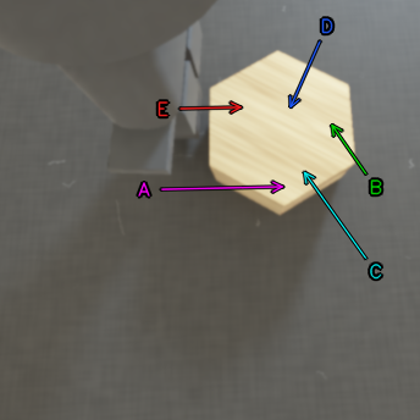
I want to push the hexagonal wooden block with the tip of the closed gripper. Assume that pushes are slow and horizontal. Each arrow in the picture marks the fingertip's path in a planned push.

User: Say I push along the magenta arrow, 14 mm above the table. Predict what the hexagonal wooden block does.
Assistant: It slides, and turns counterclockwise by about 30° (seen from above).
